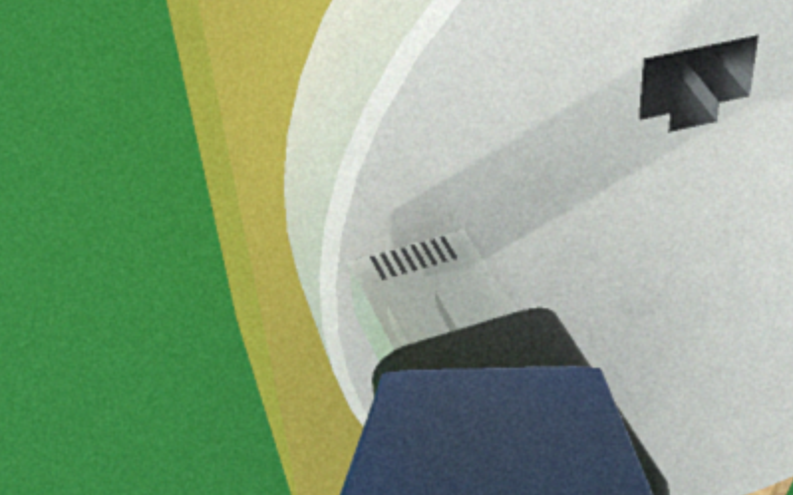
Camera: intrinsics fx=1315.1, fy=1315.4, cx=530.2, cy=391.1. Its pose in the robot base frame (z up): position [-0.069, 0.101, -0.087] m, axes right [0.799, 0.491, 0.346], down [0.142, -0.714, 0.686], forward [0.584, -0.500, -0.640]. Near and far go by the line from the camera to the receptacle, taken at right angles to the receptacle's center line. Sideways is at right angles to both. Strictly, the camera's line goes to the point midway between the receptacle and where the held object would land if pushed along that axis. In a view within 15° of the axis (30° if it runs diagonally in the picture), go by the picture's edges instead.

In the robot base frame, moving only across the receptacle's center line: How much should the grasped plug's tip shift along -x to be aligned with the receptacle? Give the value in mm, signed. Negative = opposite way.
-19
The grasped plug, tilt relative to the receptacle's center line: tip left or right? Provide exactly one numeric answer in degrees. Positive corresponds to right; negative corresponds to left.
-3
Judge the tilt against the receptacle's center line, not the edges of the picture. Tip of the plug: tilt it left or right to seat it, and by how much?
Right by 3°
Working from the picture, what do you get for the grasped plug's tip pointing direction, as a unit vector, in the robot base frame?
[-0.05, -0.04, -1.00]
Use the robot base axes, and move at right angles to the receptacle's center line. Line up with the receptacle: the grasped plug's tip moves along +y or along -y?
+y
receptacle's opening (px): (698, 78)
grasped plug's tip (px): (407, 269)
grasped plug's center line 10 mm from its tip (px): (445, 336)
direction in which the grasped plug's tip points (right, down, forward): [-0.41, -0.67, 0.63]
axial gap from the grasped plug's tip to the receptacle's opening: 2 mm
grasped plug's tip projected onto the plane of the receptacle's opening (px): (401, 255)
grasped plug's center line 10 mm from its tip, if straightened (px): (439, 338)
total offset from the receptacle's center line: 33 mm
